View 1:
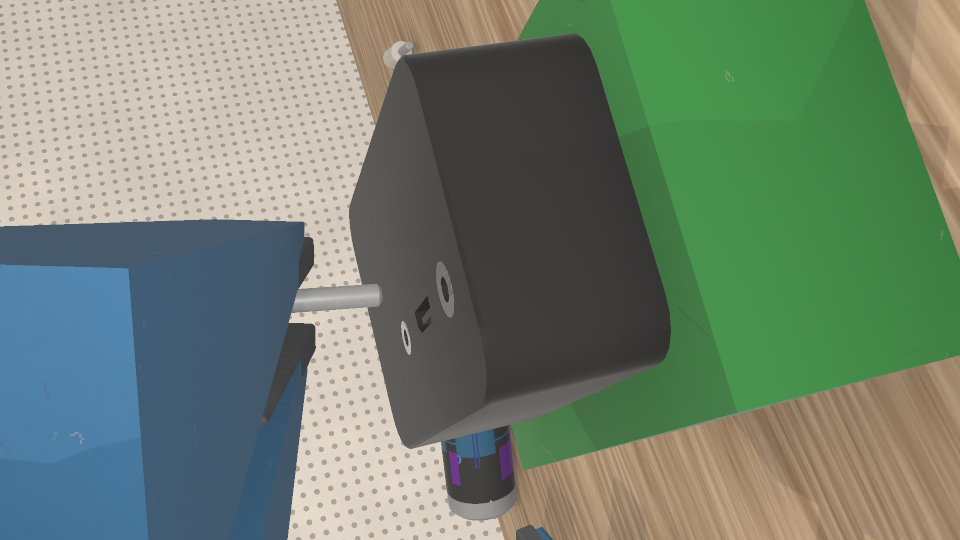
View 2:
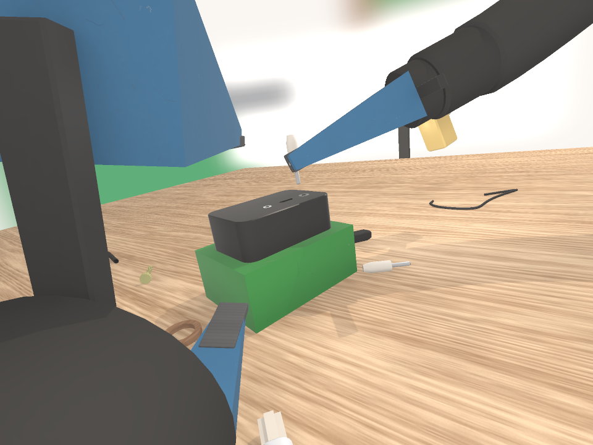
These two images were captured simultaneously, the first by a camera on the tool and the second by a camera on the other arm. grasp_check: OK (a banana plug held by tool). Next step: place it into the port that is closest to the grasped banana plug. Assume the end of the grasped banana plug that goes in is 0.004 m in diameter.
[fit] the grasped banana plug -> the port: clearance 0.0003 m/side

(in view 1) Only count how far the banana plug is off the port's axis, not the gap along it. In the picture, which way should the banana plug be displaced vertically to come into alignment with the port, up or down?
Down
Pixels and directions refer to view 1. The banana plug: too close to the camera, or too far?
Too far
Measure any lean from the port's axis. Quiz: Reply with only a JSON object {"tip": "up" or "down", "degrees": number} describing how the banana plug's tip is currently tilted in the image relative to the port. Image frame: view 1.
{"tip": "down", "degrees": 7}
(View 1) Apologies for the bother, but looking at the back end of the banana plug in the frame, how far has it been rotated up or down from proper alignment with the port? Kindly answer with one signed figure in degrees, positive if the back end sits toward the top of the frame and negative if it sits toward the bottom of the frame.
+7°
